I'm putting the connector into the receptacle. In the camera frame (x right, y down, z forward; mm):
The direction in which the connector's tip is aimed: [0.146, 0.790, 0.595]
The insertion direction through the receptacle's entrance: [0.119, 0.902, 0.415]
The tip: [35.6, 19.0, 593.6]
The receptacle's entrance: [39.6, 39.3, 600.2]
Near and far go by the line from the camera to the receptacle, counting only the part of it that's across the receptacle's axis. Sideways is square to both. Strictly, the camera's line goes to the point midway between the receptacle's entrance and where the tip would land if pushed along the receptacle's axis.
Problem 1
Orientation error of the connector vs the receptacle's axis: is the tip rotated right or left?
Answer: Right

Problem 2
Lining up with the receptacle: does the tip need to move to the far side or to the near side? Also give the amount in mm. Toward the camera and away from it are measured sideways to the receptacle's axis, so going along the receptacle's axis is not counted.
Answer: 2.5 mm to the near side

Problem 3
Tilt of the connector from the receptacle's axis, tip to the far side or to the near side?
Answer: Far side

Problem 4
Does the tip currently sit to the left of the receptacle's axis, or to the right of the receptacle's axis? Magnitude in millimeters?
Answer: 1.5 mm left
